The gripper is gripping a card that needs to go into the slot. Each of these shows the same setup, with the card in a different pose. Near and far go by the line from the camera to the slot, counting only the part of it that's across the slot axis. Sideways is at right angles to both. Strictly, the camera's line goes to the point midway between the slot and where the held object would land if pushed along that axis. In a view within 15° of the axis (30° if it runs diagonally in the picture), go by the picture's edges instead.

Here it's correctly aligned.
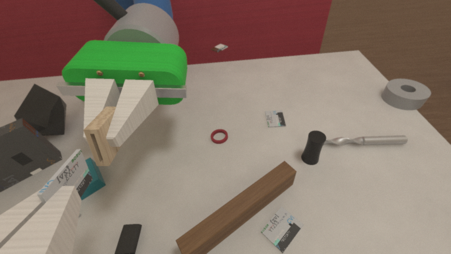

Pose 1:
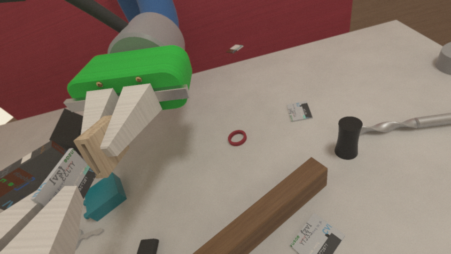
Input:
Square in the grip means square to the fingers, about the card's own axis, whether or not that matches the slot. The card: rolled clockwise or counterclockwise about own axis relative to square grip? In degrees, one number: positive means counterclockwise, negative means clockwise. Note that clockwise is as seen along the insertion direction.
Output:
13
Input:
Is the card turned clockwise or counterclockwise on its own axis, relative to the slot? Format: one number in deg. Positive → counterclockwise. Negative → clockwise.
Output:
2
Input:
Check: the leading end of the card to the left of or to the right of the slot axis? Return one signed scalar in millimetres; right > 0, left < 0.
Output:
-2.3
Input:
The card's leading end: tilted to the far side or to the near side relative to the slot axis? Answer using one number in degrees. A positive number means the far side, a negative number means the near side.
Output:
-2
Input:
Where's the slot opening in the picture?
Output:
(91, 160)
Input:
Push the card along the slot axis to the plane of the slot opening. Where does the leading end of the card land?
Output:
(89, 156)

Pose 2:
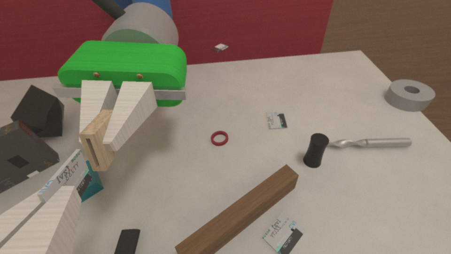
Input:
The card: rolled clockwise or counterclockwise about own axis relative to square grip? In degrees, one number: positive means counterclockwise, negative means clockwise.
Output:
0
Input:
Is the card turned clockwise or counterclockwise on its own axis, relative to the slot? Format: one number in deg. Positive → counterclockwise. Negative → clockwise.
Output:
0
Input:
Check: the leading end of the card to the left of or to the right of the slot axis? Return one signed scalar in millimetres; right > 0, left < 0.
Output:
-0.1
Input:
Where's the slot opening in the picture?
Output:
(93, 153)
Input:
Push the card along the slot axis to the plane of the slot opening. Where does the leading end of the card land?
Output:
(93, 153)
